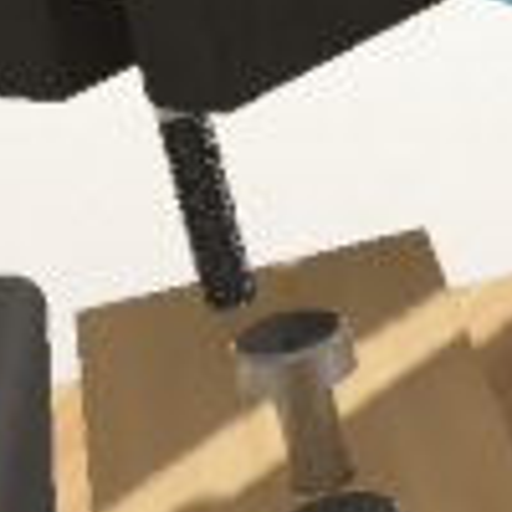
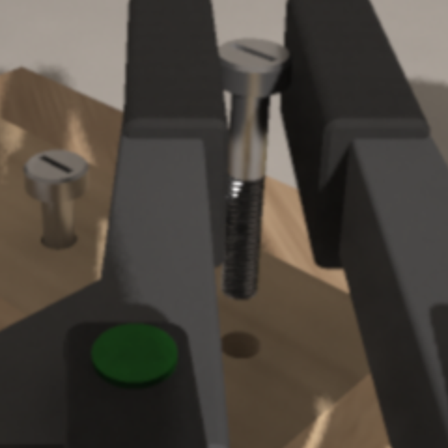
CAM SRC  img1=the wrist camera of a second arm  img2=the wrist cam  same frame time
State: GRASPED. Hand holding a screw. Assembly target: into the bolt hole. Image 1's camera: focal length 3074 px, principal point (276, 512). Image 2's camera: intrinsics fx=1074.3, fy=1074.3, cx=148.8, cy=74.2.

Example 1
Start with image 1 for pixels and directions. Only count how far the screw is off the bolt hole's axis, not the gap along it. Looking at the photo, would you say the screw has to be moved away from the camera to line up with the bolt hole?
Yes
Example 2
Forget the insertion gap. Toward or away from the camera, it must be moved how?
Away from the camera
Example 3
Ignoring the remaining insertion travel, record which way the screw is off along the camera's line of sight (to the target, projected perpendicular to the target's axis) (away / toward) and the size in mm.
Toward, 3.0 mm
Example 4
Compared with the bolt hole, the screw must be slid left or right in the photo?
Right
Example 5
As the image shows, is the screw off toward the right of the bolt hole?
No
